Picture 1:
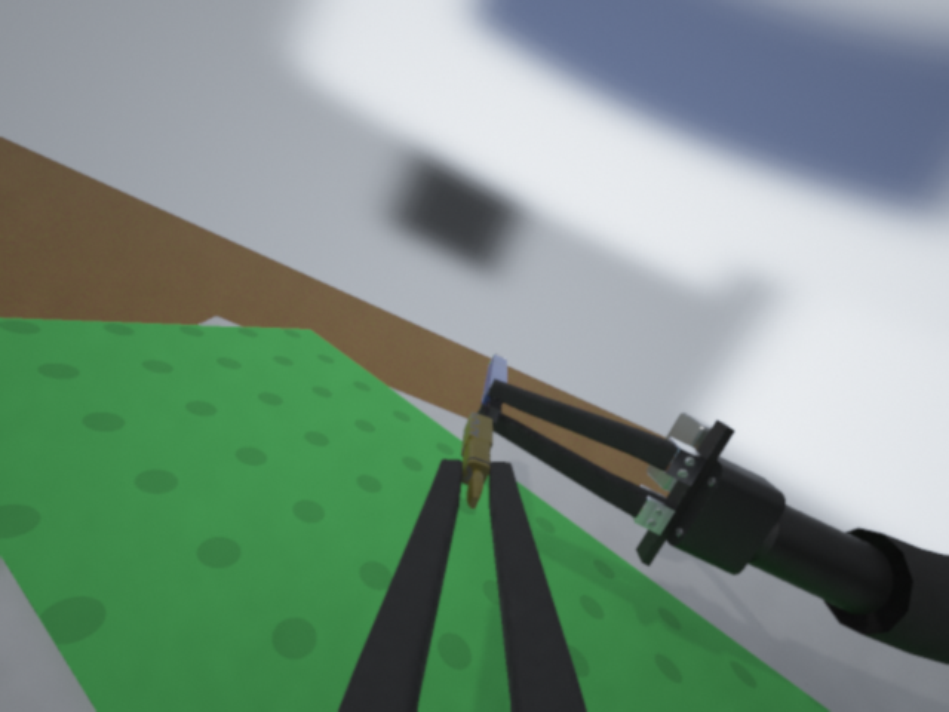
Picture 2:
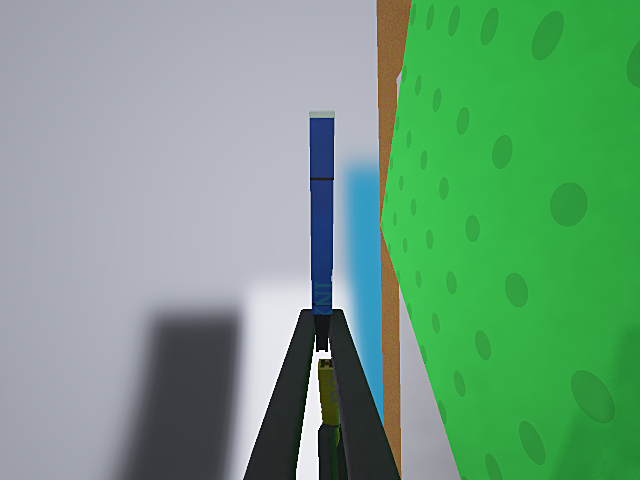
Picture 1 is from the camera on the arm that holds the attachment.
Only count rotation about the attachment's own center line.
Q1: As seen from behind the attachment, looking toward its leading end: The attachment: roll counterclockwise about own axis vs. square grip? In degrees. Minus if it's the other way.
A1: -19

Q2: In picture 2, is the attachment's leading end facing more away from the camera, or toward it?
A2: toward

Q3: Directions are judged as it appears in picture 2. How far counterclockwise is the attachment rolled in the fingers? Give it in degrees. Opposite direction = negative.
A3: 19

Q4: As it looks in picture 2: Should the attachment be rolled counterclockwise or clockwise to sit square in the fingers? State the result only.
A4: clockwise
